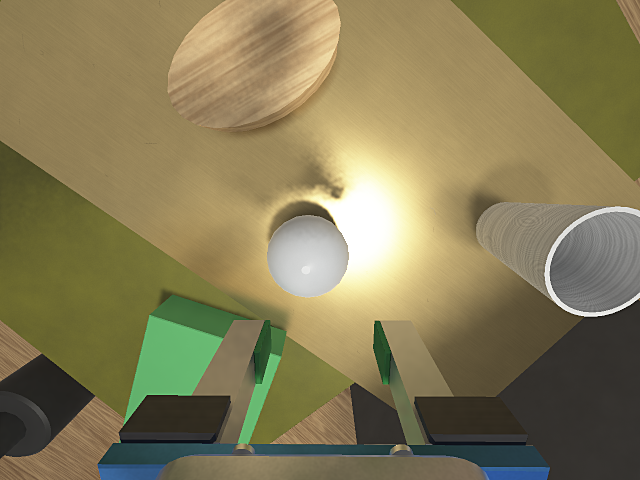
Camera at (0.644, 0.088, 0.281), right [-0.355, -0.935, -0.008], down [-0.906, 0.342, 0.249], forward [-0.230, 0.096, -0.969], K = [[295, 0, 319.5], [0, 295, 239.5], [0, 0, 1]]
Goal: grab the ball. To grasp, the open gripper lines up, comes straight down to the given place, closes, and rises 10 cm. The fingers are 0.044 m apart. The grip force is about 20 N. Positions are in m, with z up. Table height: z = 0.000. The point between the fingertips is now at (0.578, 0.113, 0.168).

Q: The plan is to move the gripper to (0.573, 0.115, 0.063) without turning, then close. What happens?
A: A finger hits the ball on the way in.
